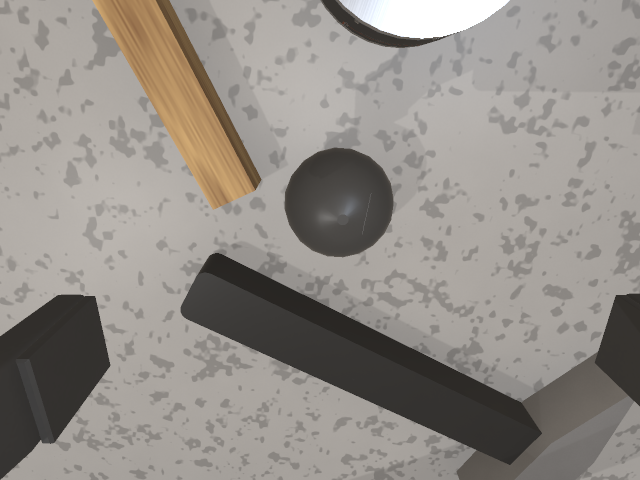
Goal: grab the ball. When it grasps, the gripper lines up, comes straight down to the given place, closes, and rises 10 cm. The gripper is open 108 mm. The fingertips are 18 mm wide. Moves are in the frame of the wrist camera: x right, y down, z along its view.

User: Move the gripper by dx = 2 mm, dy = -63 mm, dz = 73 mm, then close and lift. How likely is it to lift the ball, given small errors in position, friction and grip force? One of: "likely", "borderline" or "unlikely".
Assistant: unlikely

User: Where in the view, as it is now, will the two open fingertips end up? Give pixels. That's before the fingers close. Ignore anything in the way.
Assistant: (208, 129) and (477, 131)

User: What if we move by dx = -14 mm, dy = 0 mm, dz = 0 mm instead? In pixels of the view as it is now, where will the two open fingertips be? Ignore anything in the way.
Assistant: (36, 331) and (537, 329)

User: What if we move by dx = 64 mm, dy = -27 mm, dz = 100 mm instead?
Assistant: (359, 223) and (587, 224)

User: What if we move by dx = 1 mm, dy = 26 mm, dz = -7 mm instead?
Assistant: (87, 470) and (630, 464)

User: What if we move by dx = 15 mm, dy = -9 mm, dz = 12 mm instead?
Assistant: (192, 283) and (626, 282)

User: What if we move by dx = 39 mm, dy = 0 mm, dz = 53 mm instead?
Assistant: (299, 296) and (605, 295)

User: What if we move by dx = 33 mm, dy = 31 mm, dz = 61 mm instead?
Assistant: (285, 377) and (574, 376)
